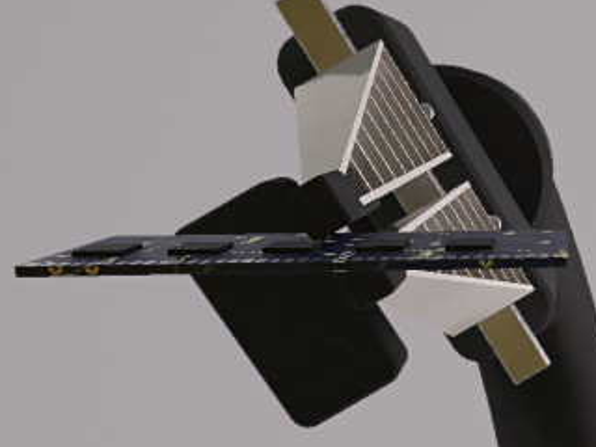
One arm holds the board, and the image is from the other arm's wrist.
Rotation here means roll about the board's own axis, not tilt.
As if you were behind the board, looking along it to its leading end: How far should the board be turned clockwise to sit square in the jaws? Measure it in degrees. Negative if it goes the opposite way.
29

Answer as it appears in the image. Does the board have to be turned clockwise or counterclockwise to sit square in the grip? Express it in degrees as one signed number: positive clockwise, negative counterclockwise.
-29

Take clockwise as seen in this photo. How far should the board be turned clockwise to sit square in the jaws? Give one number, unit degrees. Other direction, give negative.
-29
